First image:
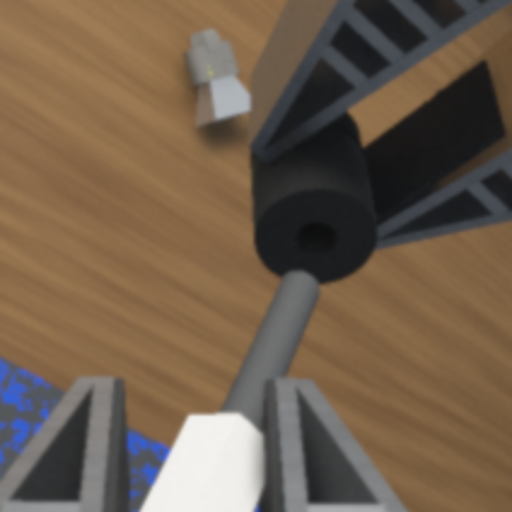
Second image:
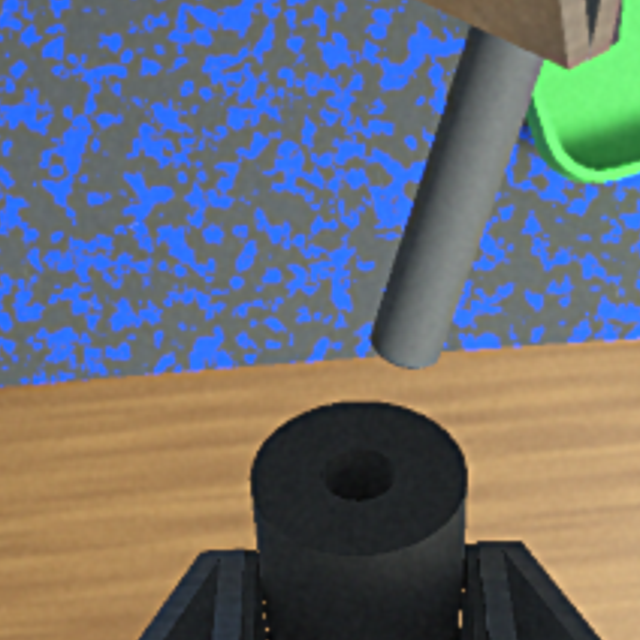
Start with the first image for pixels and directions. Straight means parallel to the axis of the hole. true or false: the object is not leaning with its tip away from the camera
false
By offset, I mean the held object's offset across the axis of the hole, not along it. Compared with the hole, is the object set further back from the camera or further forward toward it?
Further forward
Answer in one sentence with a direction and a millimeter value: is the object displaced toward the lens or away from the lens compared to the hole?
It is displaced 2.3 mm toward the lens.
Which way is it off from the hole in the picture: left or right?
Left
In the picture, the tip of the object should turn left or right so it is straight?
left
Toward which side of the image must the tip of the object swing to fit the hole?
Left
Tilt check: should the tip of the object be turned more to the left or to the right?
left
